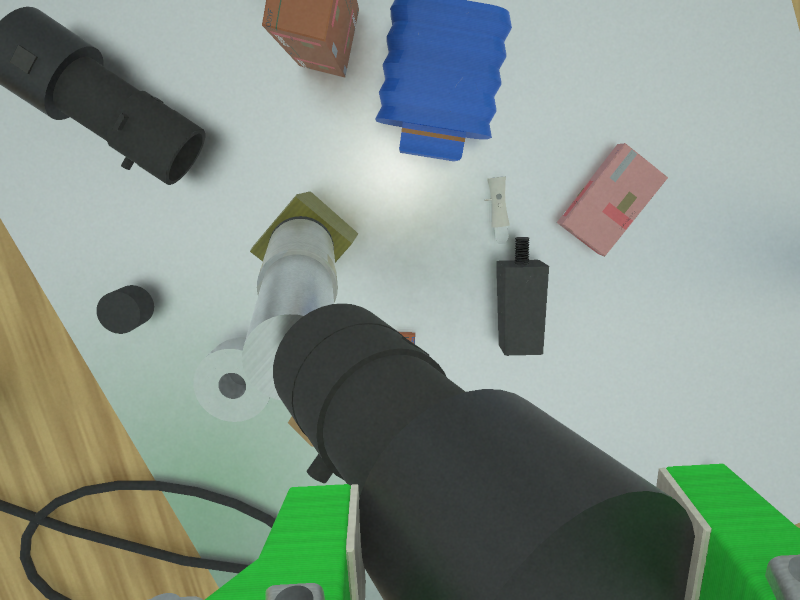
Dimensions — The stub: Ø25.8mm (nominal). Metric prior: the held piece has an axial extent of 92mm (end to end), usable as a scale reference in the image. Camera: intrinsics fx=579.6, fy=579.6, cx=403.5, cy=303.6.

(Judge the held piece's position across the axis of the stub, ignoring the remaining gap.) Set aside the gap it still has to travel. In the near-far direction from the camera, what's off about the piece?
It's too near the camera.
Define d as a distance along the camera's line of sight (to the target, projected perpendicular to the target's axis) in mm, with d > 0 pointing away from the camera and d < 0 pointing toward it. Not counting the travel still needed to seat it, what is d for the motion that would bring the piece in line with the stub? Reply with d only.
1
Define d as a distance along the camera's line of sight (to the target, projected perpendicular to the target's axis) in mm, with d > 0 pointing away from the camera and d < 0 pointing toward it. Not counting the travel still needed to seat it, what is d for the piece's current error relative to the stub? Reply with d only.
-1
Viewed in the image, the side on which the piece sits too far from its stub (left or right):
Right
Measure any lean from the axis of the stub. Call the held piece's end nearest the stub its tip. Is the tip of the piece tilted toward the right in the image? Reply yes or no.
no
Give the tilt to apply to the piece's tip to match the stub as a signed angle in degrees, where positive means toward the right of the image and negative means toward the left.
+19°
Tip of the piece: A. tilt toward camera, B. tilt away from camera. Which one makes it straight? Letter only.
A
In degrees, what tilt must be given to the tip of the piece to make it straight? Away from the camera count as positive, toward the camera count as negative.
-2°
